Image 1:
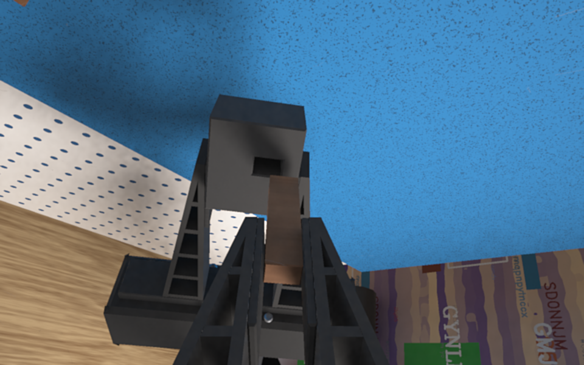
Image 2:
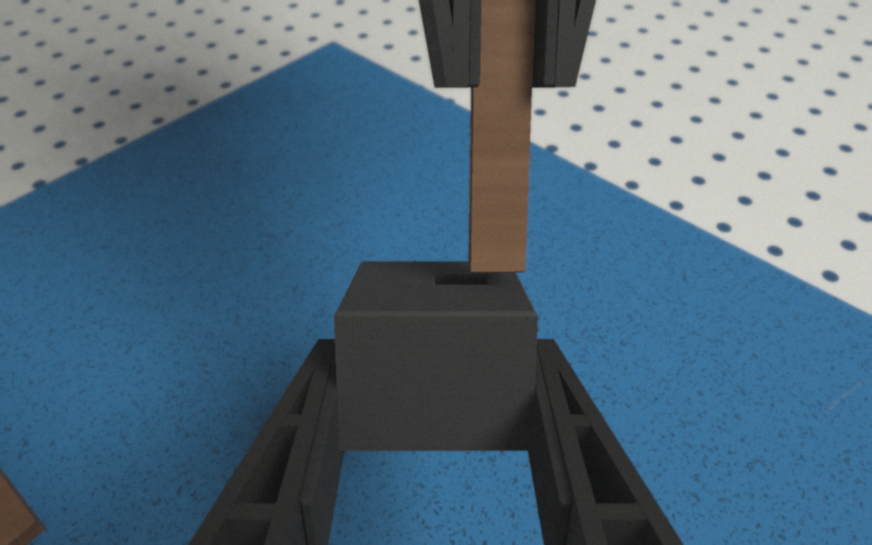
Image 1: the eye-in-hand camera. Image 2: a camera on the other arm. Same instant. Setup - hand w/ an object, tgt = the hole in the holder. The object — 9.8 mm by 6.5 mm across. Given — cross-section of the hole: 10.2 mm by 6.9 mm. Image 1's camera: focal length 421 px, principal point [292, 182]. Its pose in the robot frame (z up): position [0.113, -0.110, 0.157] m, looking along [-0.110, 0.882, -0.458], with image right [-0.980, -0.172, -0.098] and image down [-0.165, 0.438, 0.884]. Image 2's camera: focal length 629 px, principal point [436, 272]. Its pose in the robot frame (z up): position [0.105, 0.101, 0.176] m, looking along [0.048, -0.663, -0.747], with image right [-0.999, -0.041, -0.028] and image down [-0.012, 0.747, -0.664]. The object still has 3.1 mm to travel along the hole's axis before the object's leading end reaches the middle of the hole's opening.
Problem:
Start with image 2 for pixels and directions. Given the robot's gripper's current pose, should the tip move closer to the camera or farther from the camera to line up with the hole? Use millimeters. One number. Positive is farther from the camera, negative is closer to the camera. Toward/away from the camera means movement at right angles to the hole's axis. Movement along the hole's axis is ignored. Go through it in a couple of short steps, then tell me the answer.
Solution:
Image 2: tip at [496, 268], hole at [461, 279]
Image 1: tip at [283, 184], hole at [267, 167]
Let g be the gap along the axis, d the offset away from image 2's camera, and s the offset to the right in image 2
s ≈ 6.5 mm
In image 2 it looks 2.0 mm out along the axis: 0.97 g + 0.26 d - 0.01 s = 2.0
In image 1 it looks 5.4 mm out along the axis: 0.46 g - 0.88 d + 0.11 s = 5.4
Solving: g = 3.1 mm, d = -3.7 mm
Answer: 3.7
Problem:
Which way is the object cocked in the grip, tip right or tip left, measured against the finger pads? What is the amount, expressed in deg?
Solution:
0 degrees
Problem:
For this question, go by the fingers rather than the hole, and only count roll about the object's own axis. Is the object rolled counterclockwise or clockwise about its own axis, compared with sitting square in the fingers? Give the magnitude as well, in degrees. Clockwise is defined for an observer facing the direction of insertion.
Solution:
Clockwise, 6 degrees
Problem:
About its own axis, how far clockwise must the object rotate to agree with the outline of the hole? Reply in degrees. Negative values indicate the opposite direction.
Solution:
2
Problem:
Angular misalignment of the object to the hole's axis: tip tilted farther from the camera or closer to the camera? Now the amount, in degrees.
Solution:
0 degrees
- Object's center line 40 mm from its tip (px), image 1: [282, 256]
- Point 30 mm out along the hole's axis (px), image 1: [263, 214]
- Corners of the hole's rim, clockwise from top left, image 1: [254, 157], [283, 160], [280, 177], [252, 174]
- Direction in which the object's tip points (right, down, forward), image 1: [-0.02, -0.49, 0.87]
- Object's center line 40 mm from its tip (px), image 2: [501, 39]
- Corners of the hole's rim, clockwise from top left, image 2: [435, 274], [486, 274], [489, 284], [435, 284]
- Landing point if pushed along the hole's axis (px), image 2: [495, 285]
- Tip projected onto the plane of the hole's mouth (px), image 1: [283, 179]
